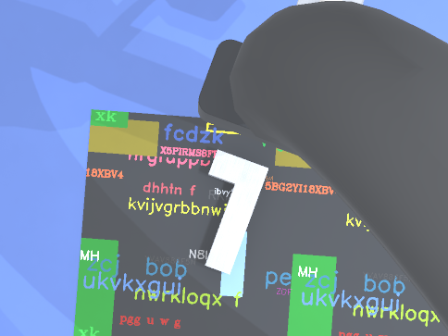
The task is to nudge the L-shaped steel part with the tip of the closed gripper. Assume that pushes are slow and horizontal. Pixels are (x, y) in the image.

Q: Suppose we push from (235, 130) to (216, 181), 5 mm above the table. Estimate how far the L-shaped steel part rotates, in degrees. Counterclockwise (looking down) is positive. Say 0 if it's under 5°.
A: 12
